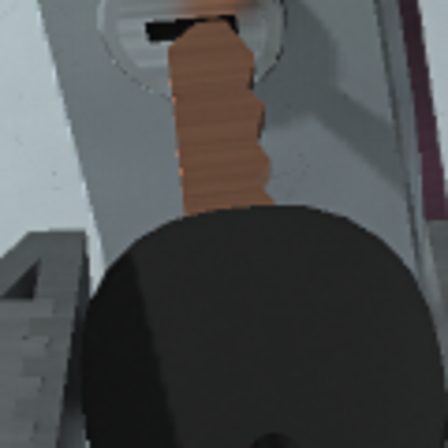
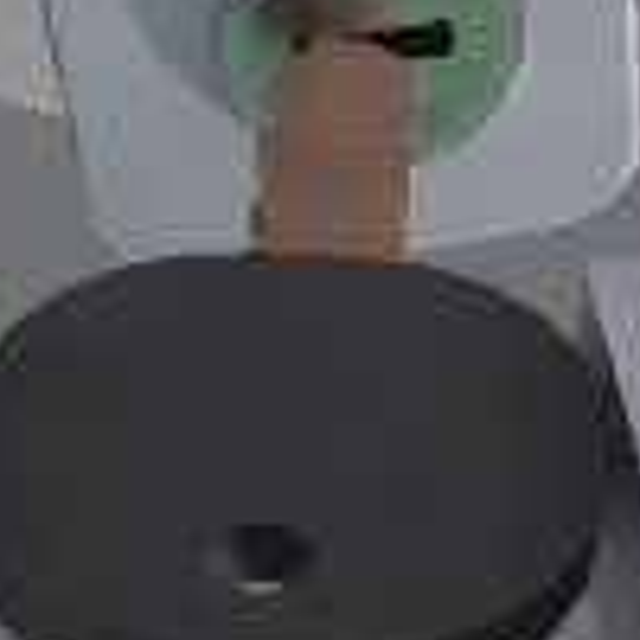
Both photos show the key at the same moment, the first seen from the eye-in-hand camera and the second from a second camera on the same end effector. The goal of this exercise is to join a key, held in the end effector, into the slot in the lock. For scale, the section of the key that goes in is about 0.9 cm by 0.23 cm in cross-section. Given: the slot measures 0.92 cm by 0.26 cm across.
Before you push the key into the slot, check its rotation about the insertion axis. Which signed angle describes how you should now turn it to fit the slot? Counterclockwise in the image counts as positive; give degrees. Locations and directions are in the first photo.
+7°
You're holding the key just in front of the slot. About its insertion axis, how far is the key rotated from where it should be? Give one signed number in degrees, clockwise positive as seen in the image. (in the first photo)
+7°
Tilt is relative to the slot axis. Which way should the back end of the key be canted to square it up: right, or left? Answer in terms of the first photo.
It should be canted left.
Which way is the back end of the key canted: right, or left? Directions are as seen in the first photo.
It's canted right.
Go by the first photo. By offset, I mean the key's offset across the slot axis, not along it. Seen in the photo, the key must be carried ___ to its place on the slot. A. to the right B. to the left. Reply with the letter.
B
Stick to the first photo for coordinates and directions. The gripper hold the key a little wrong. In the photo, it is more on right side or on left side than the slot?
Right side
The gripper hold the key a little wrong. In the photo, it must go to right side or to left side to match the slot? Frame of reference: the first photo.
Left side
